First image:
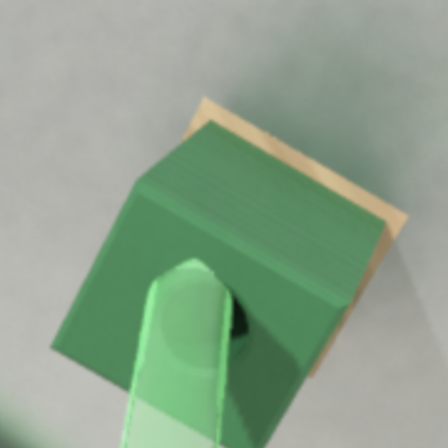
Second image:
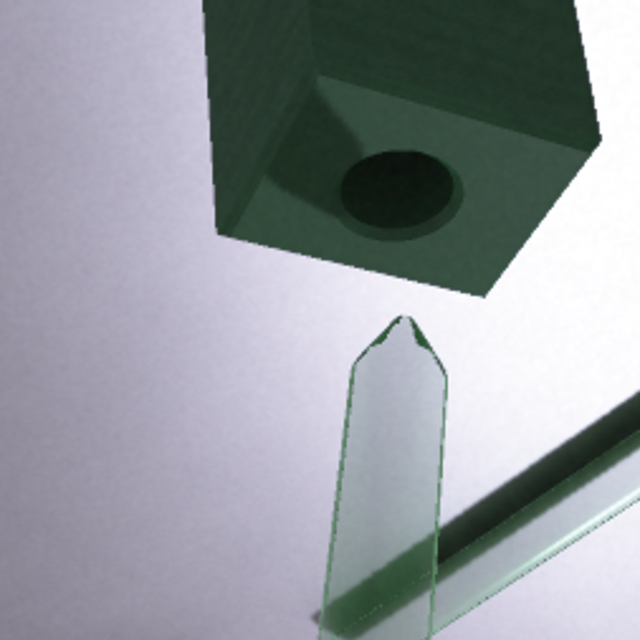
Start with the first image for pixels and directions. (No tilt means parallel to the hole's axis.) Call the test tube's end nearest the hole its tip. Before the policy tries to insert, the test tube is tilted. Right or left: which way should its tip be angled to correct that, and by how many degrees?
Right, 8 degrees
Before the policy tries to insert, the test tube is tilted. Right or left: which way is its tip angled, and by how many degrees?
Left, 8 degrees
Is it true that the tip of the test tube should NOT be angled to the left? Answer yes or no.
yes
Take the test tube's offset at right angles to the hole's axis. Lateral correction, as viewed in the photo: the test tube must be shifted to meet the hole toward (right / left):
Left
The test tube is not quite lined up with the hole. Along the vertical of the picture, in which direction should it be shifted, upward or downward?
Downward
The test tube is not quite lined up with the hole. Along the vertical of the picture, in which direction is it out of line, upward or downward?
Upward
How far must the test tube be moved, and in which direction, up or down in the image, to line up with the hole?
8.8 mm down
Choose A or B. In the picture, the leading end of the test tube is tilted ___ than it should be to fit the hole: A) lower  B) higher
B
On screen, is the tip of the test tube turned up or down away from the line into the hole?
up
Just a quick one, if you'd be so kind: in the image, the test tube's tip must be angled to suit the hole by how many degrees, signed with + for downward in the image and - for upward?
+14°
